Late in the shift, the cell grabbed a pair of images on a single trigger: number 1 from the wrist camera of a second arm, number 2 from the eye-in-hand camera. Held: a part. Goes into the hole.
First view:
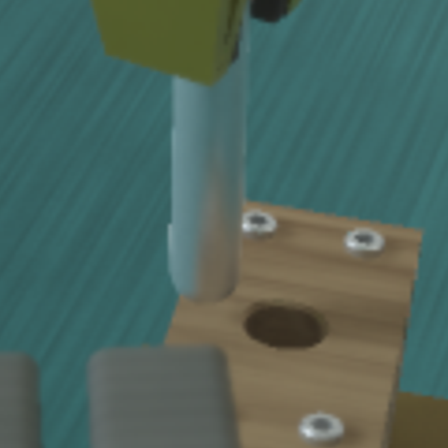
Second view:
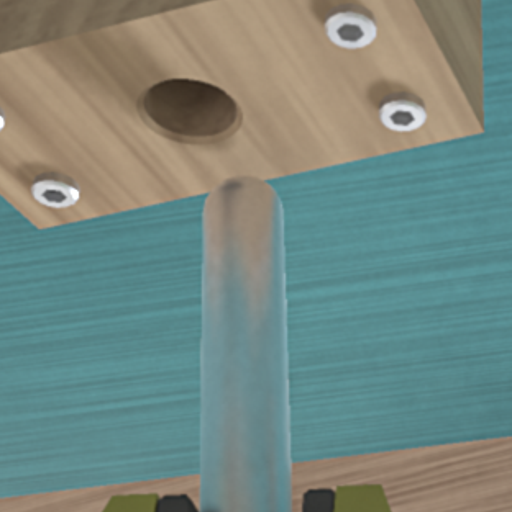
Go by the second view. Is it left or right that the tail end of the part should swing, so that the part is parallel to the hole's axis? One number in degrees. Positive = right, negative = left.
-6
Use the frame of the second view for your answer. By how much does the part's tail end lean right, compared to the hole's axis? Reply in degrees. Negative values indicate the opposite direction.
6
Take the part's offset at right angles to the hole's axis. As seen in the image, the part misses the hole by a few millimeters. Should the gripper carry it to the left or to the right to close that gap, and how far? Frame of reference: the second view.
To the left, 5.2 mm
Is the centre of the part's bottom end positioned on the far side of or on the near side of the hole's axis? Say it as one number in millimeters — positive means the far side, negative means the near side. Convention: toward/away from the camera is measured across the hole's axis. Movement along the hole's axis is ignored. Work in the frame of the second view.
6.1
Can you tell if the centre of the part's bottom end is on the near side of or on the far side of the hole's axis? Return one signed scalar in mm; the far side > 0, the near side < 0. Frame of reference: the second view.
6.1
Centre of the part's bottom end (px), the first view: [204, 297]
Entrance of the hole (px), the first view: [284, 324]
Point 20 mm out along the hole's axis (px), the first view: [307, 146]
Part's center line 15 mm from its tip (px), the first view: [208, 169]
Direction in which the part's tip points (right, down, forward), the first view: [0.02, 0.83, 0.56]
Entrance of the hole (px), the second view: [190, 112]
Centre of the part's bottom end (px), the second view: [243, 183]
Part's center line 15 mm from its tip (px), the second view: [244, 331]
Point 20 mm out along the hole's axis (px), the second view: [158, 314]
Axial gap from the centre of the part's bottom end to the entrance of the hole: 2.2 mm
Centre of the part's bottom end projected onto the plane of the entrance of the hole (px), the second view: [245, 163]
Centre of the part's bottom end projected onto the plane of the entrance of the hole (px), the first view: [202, 316]
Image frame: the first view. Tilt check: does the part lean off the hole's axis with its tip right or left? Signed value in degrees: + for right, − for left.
4
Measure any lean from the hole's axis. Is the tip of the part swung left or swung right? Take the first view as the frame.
It's swung right.
